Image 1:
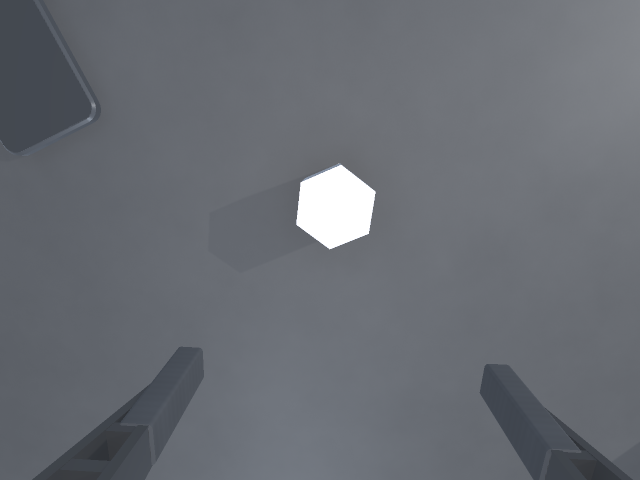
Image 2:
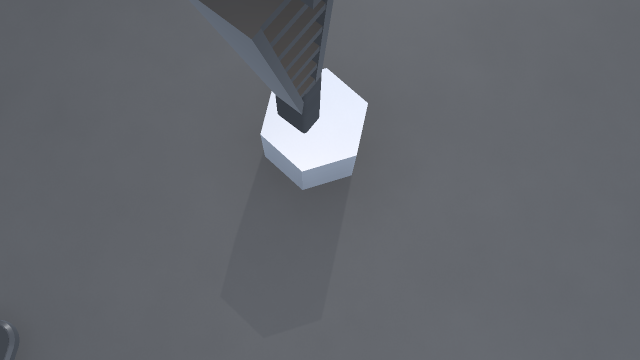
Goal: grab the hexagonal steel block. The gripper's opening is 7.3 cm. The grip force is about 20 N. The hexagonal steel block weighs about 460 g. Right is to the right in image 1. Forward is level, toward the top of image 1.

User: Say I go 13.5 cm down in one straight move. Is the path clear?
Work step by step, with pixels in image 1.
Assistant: Path of the gripper's tip: (341, 370) to (335, 241)
Height above the table: 15.8 cm to 2.3 cm
Nothing is in the way.
Answer: Yes
